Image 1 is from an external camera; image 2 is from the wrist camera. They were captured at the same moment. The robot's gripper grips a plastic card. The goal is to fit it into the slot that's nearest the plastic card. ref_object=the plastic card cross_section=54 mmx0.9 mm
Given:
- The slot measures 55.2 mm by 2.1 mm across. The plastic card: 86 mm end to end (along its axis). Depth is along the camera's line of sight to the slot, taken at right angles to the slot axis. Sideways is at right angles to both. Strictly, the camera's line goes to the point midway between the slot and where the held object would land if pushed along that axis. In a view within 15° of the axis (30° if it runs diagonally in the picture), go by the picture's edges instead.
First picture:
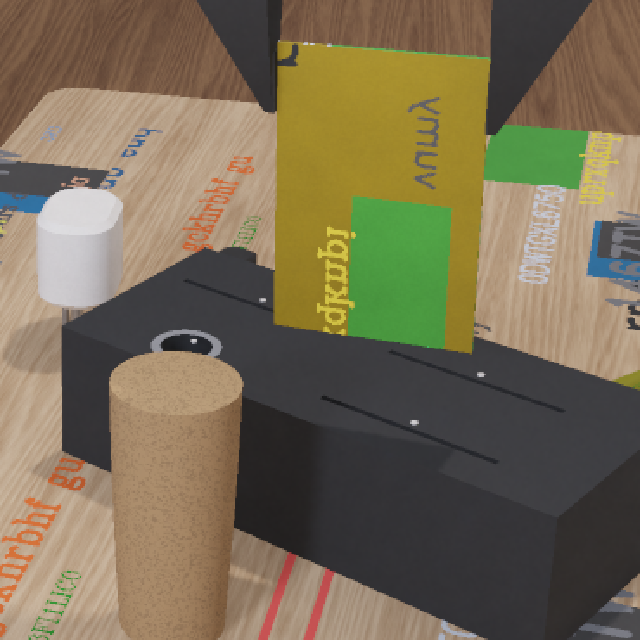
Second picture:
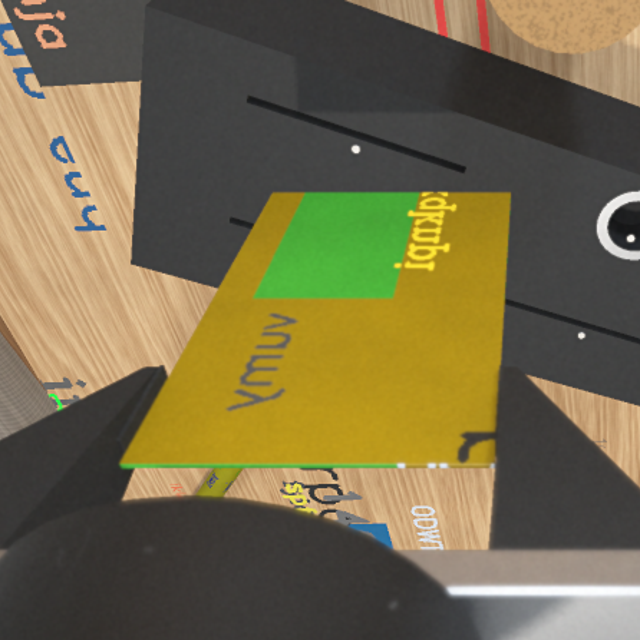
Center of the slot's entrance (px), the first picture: (406, 428)
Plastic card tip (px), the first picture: (371, 338)
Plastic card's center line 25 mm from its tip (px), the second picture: (374, 250)
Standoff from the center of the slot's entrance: 25 mm
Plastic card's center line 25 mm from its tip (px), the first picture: (374, 258)
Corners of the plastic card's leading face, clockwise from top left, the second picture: (278, 192), (504, 192), (504, 195), (279, 195)
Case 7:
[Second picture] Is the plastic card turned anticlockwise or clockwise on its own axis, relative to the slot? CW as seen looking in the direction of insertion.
Anticlockwise
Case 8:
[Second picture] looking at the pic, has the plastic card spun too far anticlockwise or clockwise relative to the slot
anticlockwise
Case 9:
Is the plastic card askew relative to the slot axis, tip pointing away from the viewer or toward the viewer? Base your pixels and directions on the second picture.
Away
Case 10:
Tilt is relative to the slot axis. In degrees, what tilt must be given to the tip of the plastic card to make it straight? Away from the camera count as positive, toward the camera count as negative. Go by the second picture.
-2°
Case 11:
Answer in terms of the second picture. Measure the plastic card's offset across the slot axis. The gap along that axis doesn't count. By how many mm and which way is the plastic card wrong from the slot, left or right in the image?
12 mm right
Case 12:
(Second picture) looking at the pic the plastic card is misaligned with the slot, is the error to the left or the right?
to the right
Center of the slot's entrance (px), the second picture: (359, 135)
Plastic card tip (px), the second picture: (392, 194)
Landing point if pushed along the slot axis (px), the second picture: (407, 144)
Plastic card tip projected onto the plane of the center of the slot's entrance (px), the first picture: (366, 417)
